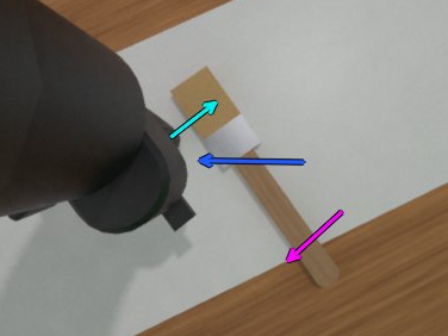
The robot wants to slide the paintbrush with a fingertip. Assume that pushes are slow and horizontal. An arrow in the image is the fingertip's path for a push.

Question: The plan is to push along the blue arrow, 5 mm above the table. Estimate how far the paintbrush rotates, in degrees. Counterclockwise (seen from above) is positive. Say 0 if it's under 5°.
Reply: 0
